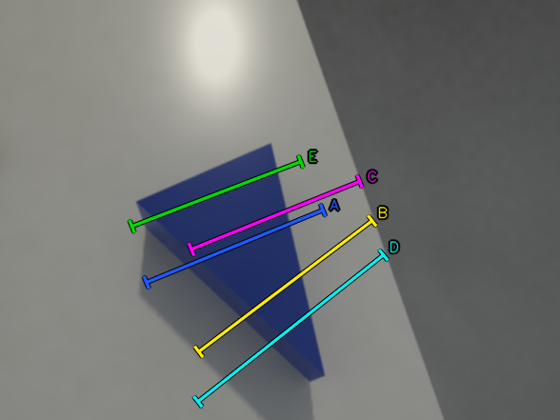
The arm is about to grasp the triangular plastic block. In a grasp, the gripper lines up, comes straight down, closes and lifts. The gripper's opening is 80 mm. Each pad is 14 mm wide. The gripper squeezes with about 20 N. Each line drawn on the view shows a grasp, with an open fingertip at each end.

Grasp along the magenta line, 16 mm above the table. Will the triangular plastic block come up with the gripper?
No
